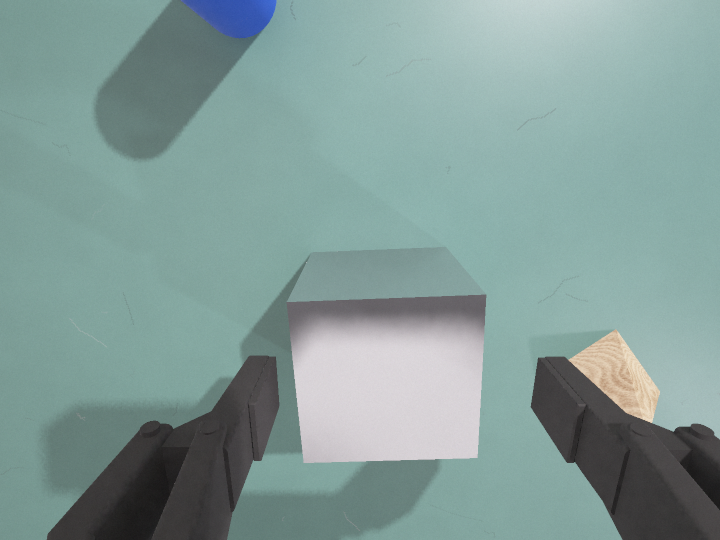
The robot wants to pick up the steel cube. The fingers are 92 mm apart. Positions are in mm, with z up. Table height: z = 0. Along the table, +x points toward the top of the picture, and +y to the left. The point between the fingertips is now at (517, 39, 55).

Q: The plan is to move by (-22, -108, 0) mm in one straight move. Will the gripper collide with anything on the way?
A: Yes

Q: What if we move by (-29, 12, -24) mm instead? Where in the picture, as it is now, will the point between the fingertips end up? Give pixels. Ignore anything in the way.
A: (371, 408)

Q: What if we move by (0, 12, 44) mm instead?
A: (376, 481)
